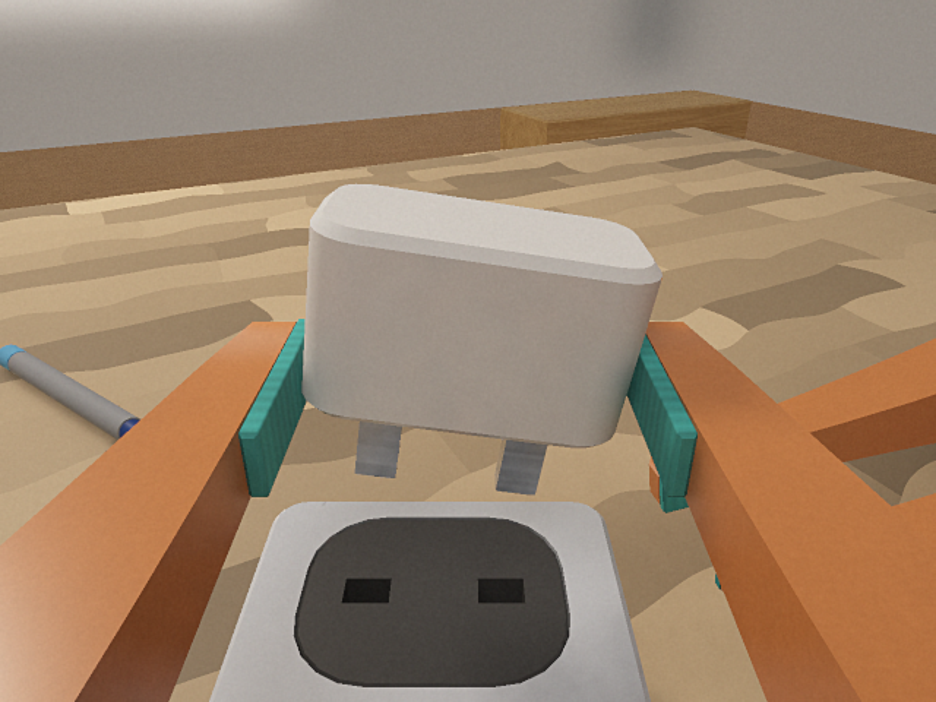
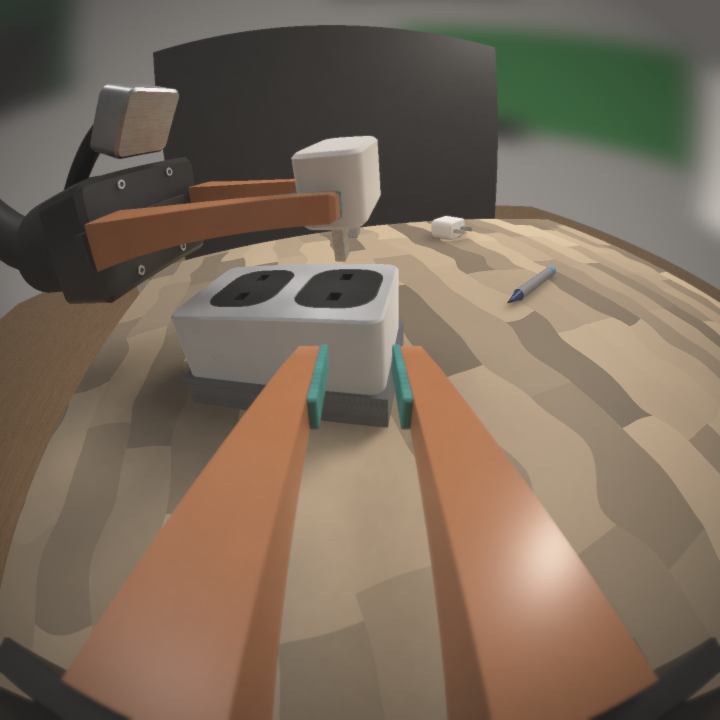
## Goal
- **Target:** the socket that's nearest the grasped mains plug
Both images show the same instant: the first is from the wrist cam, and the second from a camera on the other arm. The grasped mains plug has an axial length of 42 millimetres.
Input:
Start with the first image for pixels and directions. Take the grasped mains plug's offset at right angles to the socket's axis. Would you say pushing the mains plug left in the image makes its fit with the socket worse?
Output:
No
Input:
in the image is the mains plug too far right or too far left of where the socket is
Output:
too far right
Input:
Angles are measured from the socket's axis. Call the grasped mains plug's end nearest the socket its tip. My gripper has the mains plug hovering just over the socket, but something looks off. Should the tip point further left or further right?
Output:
Further right.
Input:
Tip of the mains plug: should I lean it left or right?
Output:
Right.
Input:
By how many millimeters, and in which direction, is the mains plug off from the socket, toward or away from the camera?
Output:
5.5 mm away from the camera
